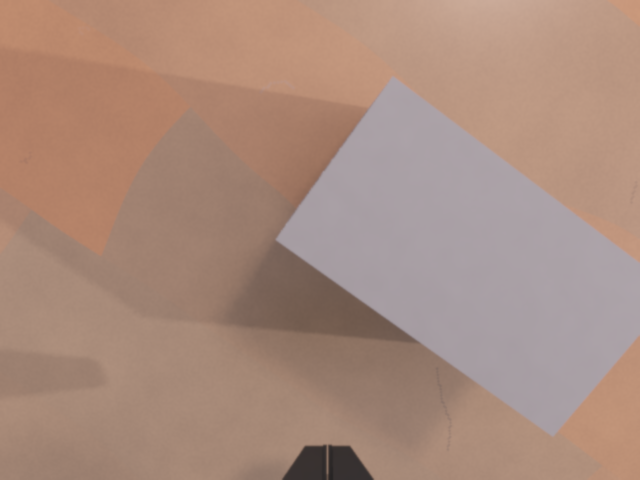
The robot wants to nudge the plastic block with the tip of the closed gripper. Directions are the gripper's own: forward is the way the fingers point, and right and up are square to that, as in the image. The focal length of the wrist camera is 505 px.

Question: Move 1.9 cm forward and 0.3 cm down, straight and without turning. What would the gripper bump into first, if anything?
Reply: Nothing

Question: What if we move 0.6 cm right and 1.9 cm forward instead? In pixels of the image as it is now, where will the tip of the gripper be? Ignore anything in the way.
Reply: [349, 403]

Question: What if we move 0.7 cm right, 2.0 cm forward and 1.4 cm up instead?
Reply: [355, 351]
